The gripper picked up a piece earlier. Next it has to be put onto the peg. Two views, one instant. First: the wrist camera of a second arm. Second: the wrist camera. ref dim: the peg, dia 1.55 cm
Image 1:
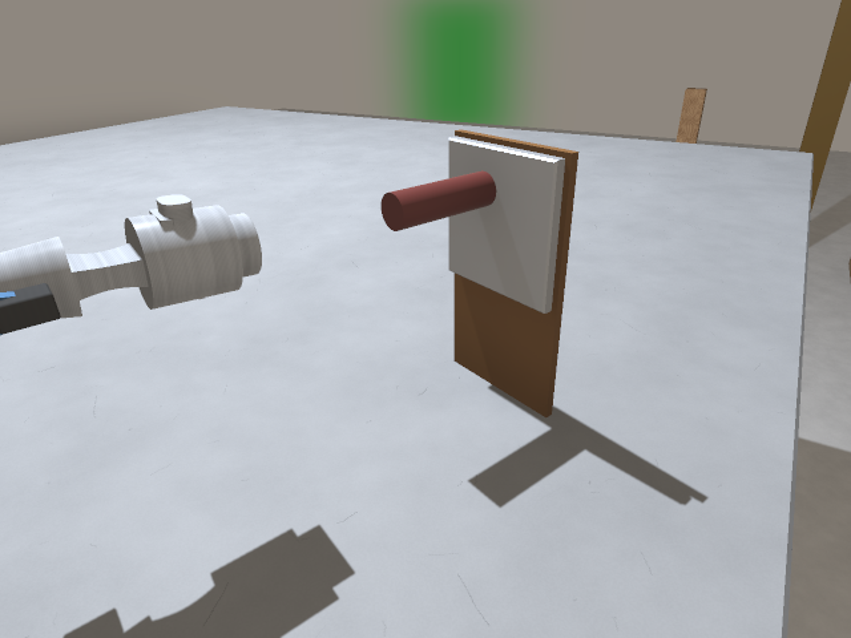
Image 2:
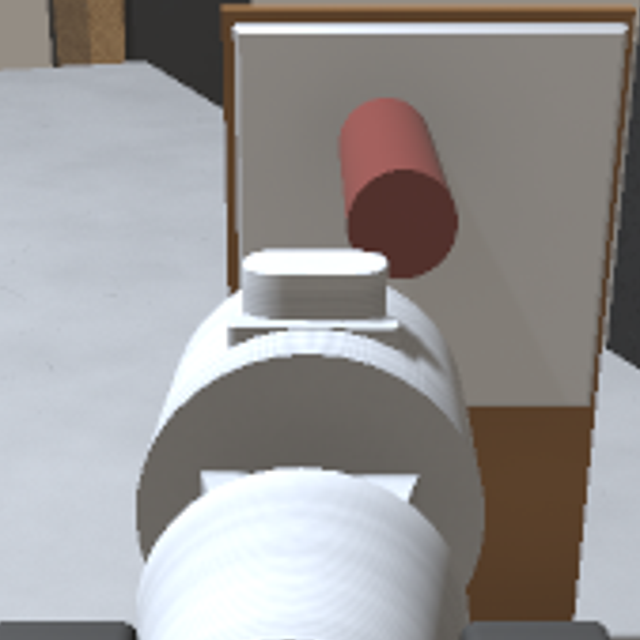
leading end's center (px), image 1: (250, 244)
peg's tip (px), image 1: (392, 212)
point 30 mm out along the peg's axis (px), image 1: (325, 229)
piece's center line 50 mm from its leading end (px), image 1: (95, 272)
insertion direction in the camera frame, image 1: [0.78, -0.31, 0.54]
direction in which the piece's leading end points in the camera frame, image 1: [0.80, -0.25, 0.54]
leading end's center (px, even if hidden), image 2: (319, 388)
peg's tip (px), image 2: (402, 225)
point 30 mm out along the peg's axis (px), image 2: (416, 291)
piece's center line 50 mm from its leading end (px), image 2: (305, 583)
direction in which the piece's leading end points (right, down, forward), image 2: [0.04, -0.44, 0.90]
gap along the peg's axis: 54.7 mm
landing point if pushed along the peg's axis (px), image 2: (315, 247)
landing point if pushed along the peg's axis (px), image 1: (375, 212)
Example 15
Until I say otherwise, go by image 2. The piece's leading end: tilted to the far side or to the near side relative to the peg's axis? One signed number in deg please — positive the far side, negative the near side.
+3.3
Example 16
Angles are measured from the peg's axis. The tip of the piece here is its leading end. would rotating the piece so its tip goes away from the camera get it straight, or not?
no
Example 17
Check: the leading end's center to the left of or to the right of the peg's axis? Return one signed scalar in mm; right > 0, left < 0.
-12.4
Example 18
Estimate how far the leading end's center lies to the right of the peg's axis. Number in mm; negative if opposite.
-12.4
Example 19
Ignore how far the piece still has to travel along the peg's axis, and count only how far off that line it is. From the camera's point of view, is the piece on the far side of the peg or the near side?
The far side
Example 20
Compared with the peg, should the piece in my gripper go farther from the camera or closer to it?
It should go closer to the camera.
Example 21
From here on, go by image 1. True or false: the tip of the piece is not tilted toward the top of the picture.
True
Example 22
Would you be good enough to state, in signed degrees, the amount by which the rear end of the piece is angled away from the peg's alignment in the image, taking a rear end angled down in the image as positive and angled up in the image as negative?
-3.6°
